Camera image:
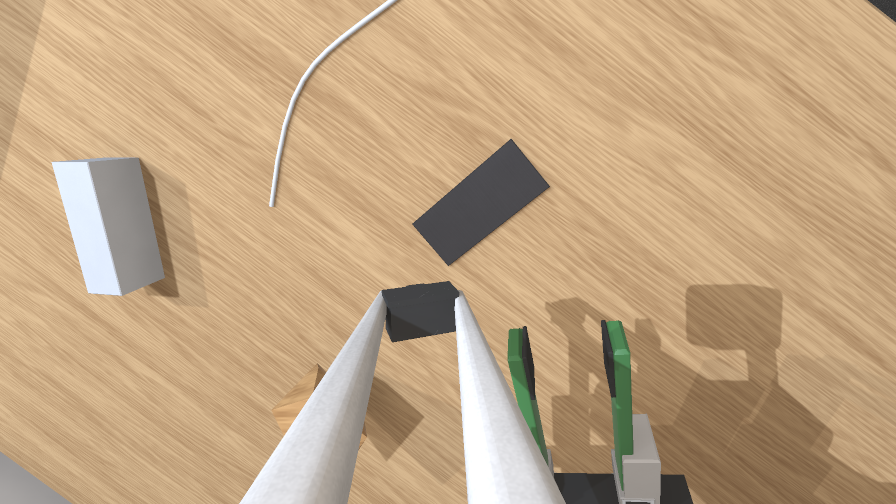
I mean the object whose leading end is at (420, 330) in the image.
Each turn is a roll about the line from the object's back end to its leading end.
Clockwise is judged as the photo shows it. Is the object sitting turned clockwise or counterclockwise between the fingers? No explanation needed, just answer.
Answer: counterclockwise
